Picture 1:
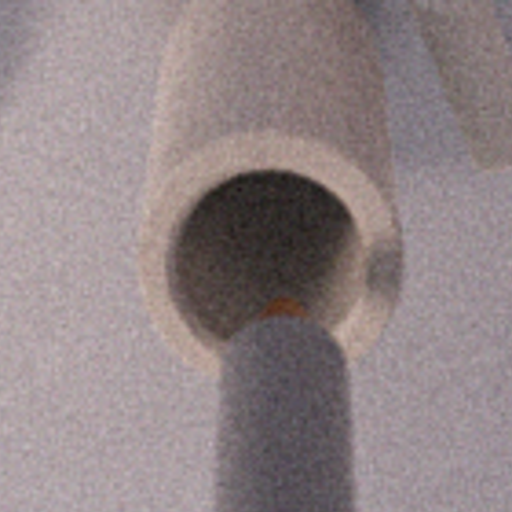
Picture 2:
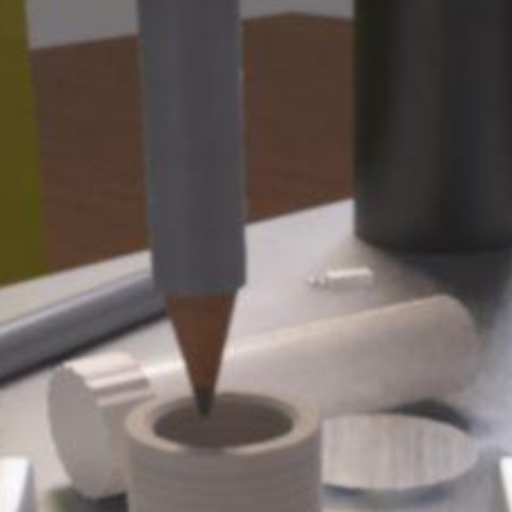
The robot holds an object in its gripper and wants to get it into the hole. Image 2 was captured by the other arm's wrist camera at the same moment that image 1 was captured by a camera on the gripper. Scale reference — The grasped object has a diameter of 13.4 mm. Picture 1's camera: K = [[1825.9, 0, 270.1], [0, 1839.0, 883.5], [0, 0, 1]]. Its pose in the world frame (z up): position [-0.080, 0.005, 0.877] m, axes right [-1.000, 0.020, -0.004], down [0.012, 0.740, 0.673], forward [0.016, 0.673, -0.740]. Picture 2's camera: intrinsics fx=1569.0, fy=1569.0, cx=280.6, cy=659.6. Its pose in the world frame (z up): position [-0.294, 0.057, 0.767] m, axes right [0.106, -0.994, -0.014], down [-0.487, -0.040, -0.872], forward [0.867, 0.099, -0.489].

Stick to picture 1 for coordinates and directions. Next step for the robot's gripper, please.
It's lined up and straight, so push it straight in.

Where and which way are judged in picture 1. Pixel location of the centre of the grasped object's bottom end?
(284, 294)

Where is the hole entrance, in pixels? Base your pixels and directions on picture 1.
(270, 269)

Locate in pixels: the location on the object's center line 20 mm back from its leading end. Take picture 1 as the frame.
(284, 381)

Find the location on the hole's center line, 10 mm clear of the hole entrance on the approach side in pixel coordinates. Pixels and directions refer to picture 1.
(270, 309)

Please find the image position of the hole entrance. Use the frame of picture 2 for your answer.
(222, 418)

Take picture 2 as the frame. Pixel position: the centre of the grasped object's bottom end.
(205, 415)

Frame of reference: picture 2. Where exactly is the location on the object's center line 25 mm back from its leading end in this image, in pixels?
(198, 243)

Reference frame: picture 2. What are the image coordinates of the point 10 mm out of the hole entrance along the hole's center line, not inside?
(220, 352)

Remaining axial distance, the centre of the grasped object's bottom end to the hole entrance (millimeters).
1.1 mm

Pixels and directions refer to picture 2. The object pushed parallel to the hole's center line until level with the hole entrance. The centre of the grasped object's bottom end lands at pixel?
(205, 422)

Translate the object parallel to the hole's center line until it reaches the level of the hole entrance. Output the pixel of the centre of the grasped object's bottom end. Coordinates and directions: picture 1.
(284, 289)

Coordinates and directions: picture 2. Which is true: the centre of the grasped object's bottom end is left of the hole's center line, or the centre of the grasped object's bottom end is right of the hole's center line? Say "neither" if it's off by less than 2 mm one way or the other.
Left

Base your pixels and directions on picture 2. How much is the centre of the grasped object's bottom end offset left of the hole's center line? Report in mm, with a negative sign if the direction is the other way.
+2.6

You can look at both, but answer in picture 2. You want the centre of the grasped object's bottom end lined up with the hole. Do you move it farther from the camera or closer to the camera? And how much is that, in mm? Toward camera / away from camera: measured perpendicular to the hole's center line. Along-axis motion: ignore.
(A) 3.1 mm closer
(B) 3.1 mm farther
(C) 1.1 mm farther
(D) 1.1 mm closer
C
